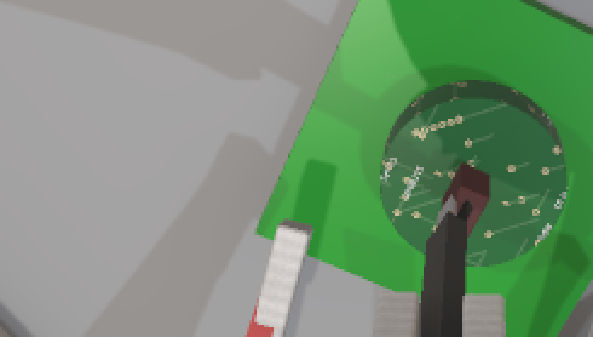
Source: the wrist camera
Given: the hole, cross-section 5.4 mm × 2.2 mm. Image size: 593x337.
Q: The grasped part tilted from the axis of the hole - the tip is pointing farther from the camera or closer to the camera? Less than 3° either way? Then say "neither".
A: neither
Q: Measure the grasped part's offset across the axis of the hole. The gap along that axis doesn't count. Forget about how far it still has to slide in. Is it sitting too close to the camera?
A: Yes
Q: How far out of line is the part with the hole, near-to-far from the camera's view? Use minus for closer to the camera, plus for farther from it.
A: -1.3 mm
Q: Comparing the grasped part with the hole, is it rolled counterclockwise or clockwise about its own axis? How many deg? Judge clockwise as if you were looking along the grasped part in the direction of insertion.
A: clockwise, 6.6°
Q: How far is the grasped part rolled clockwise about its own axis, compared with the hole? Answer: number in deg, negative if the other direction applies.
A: 6.6
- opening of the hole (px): (464, 213)
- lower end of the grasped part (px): (448, 206)
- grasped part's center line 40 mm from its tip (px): (441, 324)
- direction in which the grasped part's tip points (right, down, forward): [0.02, -0.45, 0.89]
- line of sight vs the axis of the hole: 27.4°
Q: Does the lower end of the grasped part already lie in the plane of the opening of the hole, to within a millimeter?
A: yes
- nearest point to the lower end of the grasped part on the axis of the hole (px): (464, 213)
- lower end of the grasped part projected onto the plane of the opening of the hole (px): (448, 206)
